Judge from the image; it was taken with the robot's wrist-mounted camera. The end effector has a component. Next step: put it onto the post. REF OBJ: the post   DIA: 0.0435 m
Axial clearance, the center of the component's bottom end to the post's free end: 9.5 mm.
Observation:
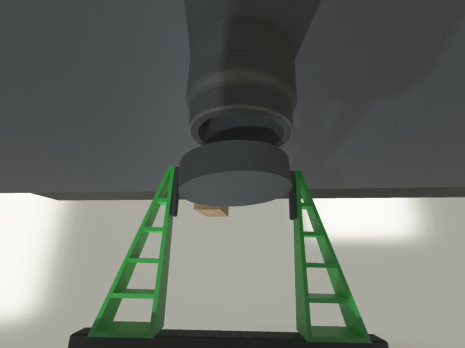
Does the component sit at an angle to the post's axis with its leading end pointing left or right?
left
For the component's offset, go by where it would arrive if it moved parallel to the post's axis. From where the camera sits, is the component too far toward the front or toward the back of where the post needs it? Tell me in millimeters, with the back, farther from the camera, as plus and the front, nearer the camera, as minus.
+11.4 mm
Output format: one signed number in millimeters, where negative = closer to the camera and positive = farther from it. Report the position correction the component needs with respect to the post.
-11.4
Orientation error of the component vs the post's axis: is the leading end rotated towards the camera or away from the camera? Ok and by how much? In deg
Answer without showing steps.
away, 4°
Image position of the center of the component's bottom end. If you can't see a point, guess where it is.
(234, 166)
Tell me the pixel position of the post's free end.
(240, 135)
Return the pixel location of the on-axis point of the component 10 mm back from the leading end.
(235, 186)
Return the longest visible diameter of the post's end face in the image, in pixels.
100 px
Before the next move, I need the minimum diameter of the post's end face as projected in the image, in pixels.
46 px
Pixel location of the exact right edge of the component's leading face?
(287, 163)
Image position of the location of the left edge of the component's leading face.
(180, 168)
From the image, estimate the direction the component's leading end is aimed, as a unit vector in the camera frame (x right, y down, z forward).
[-0.05, -0.93, 0.38]
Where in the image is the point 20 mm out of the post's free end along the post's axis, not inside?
(239, 181)
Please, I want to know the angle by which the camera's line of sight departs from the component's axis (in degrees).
66°
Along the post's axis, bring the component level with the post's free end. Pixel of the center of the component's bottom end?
(234, 146)
